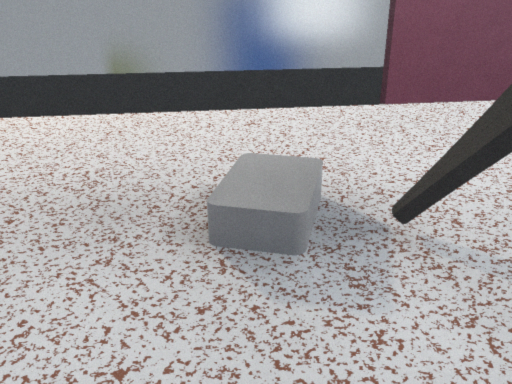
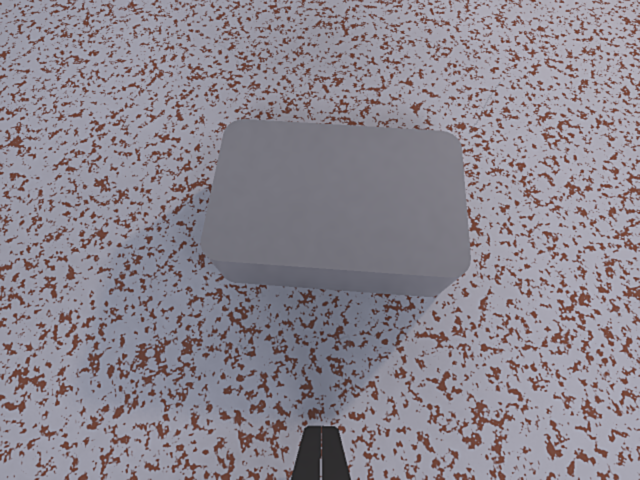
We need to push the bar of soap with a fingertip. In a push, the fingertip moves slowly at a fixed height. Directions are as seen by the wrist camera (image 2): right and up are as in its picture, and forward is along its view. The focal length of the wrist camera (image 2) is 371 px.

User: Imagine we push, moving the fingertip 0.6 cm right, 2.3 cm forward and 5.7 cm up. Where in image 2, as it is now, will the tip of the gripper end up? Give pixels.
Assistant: (337, 231)

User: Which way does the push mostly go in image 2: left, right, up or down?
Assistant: up

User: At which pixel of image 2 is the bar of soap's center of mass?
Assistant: (336, 208)

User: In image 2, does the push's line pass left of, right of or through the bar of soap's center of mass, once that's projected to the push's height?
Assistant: Through it

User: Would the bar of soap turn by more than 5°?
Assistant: No.
